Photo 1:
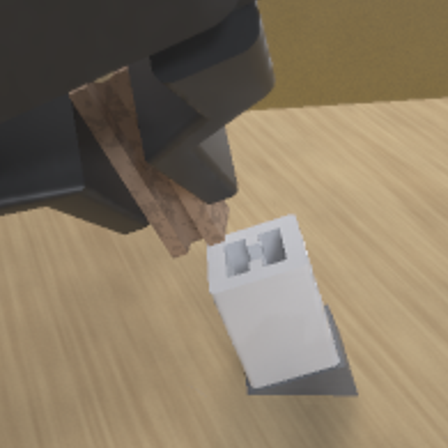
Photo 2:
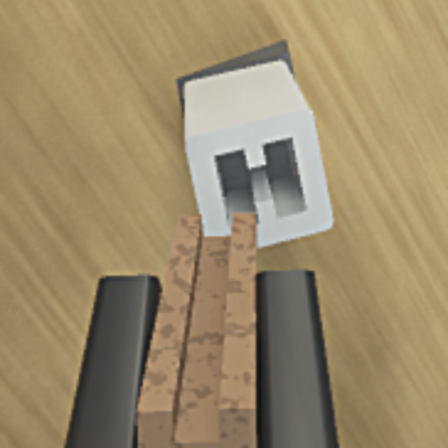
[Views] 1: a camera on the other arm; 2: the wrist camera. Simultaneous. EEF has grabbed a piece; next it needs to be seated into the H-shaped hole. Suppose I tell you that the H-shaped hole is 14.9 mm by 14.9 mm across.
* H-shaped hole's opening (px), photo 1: (254, 252)
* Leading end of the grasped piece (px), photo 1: (201, 233)
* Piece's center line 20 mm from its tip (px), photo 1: (159, 161)
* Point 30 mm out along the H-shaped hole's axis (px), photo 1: (213, 142)
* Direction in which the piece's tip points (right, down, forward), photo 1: [0.41, 0.70, 0.58]
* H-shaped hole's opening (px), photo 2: (260, 184)
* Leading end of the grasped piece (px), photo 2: (218, 250)
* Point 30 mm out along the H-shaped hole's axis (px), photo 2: (284, 276)
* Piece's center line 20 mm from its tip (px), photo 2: (210, 330)
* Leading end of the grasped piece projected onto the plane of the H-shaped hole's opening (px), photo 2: (215, 216)
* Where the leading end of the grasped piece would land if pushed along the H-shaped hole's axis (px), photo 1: (218, 272)
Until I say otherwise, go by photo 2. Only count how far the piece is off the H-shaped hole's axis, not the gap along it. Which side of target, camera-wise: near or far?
Far.
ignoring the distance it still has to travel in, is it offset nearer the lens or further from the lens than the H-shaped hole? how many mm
further from the lens, 4.3 mm
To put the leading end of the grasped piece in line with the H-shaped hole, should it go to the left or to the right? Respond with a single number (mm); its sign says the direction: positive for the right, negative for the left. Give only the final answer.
9.3
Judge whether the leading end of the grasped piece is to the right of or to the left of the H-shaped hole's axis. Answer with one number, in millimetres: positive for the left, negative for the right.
9.3
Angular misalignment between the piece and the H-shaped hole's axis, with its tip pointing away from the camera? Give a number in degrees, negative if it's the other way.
-1
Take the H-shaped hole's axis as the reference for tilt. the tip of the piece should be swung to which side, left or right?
left
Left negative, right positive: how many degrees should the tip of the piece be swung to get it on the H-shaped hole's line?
-7°
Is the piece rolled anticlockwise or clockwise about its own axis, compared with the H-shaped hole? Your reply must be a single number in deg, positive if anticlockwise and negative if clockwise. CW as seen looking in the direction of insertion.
-10
